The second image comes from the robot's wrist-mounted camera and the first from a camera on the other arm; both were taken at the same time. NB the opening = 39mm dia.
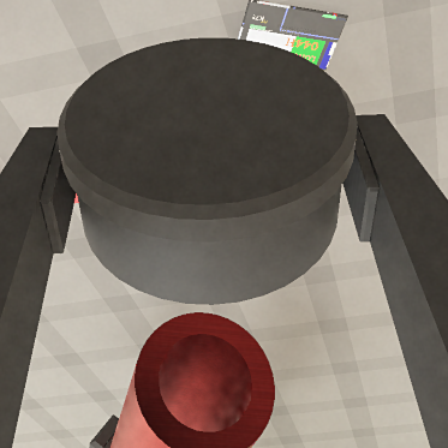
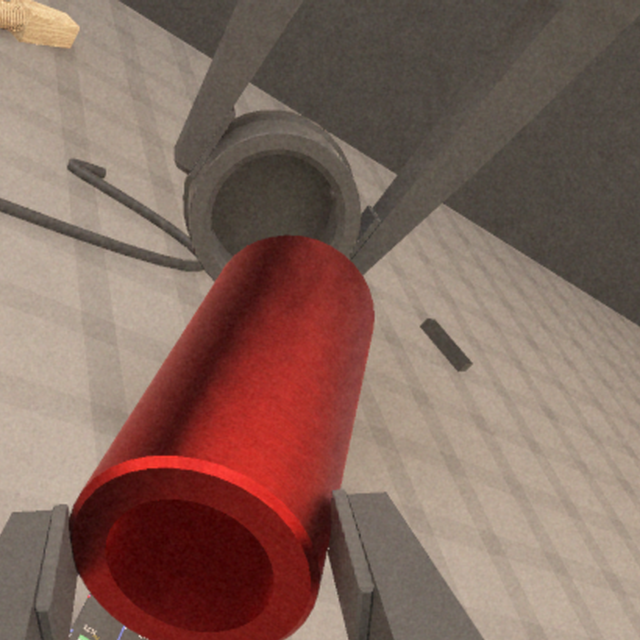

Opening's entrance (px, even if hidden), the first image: (209, 200)
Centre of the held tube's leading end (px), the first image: (205, 380)
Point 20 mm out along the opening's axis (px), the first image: (212, 265)
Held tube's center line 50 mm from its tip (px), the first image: (174, 442)
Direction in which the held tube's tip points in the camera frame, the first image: [0.20, -0.71, -0.67]
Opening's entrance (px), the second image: (275, 223)
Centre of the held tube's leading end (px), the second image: (291, 316)
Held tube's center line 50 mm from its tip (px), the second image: (246, 427)
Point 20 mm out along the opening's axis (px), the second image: (282, 245)
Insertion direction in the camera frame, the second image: [-0.06, -0.57, 0.82]
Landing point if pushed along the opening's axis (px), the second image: (264, 222)
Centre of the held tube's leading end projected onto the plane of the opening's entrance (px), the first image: (195, 194)

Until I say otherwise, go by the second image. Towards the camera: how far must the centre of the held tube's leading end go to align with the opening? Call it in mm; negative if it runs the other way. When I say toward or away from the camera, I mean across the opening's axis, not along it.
-1

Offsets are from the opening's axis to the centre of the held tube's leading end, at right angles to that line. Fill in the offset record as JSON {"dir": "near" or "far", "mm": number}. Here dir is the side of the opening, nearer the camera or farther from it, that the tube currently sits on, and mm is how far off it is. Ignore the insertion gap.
{"dir": "near", "mm": 1}

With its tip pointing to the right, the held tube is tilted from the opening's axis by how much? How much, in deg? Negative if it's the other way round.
16

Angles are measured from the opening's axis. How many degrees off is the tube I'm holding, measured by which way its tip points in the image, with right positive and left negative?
16°

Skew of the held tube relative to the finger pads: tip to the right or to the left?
Right

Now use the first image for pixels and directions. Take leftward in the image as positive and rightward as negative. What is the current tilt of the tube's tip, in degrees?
-13°

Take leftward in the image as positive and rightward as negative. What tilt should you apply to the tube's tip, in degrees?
13°
